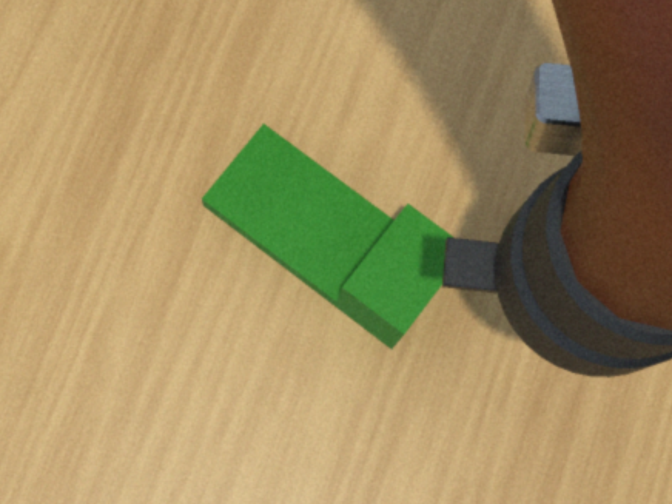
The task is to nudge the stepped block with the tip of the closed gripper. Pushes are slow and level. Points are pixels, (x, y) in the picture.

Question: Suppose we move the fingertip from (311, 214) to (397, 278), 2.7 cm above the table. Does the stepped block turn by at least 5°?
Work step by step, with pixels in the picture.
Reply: In the picture, it goes mostly right.
The center of mass is at (358, 252).
The push's line passes through the center of mass.
Pushing right, through the center of mass, slides it with almost no turn.
Answer: No
